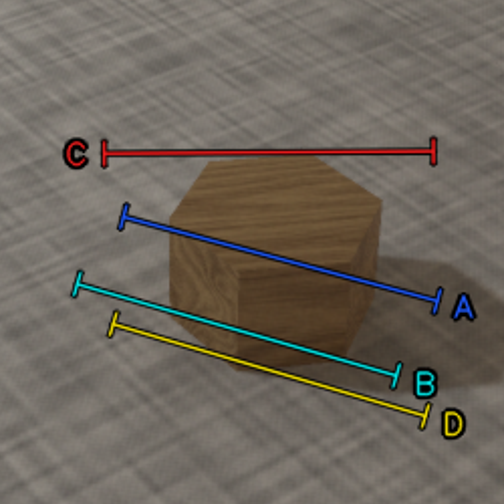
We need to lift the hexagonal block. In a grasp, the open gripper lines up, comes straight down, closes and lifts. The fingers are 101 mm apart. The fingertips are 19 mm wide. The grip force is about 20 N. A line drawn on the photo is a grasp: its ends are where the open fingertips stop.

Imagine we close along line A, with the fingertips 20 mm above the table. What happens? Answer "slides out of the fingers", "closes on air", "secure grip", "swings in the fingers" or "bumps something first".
secure grip
